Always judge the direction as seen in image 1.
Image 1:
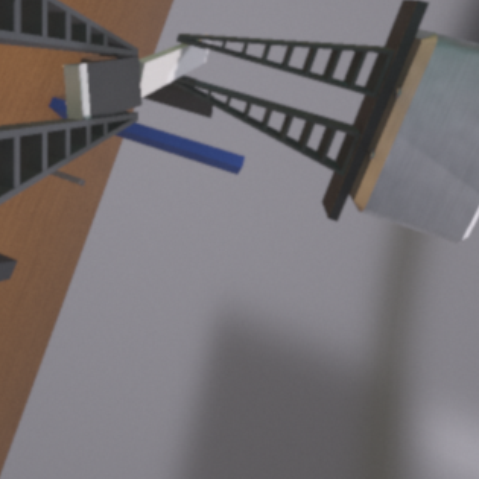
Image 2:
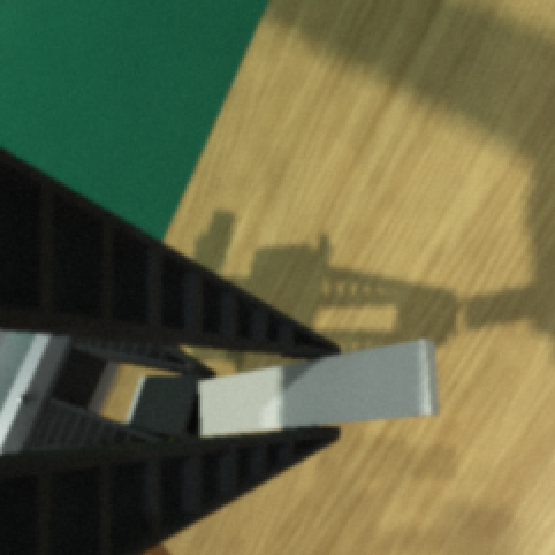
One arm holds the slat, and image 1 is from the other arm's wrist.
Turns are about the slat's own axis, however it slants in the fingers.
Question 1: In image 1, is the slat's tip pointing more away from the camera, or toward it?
Toward
